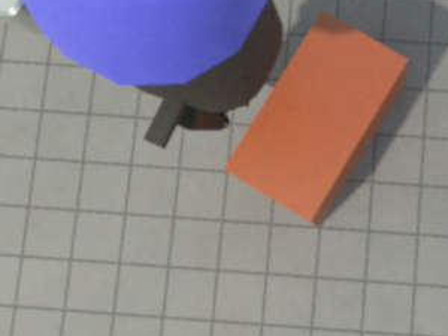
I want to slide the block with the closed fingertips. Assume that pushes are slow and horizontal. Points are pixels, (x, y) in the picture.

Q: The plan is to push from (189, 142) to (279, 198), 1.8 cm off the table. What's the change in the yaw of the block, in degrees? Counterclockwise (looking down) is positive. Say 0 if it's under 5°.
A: 31
